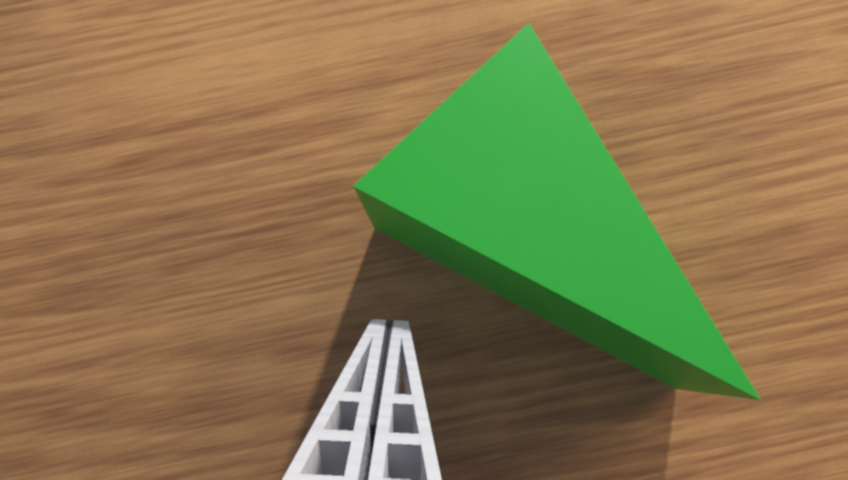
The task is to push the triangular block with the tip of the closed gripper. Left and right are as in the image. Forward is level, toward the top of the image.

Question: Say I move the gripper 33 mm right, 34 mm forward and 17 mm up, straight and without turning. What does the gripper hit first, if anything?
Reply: The triangular block

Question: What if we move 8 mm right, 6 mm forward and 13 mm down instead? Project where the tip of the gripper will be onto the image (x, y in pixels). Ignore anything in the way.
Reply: (430, 307)
